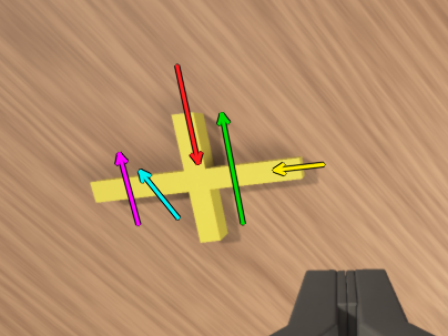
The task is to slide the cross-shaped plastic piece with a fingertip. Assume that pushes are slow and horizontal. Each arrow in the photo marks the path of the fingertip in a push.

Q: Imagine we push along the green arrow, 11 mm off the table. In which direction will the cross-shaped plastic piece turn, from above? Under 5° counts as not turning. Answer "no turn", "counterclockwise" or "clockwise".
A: counterclockwise
